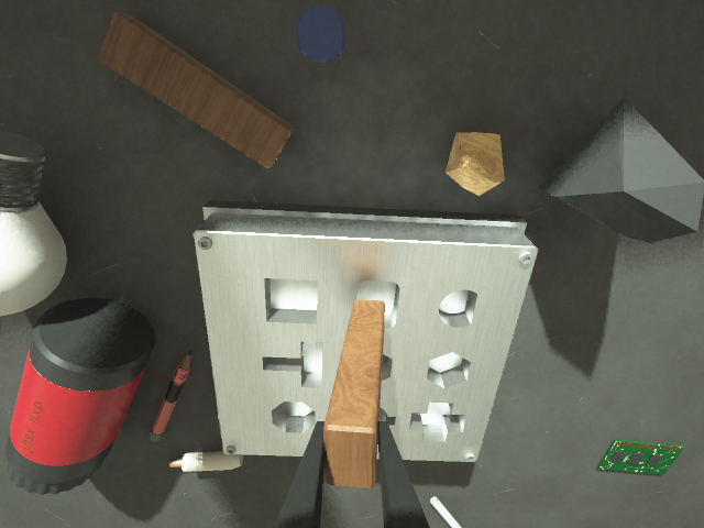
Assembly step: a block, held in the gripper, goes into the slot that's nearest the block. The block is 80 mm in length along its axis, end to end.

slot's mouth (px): [376, 305]
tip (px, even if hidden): [369, 320]
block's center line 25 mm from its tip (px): [364, 349]
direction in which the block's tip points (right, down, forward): [0.11, -0.33, 0.94]
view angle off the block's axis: 28 degrees
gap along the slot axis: 12.1 mm
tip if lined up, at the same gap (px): [378, 320]
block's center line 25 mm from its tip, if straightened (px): [371, 356]
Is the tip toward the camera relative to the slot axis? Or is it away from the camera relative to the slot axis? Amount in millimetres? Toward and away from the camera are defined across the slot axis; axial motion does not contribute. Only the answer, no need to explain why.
0.5 mm toward
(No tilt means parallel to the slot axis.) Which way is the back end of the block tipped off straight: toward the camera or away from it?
The back end is tipped toward the camera.
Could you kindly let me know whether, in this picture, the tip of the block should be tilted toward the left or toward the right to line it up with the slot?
The tip should be tilted toward the left.
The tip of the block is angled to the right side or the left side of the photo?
It is angled to the right side.
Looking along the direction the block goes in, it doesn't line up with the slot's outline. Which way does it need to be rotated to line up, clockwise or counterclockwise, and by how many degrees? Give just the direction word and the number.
clockwise 4
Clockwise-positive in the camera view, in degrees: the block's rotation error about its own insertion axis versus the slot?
-4°
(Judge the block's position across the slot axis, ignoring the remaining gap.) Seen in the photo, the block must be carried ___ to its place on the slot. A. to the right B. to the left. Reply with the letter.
A
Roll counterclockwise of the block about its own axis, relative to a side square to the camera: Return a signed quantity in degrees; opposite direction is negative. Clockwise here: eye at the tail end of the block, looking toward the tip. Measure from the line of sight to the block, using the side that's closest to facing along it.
6
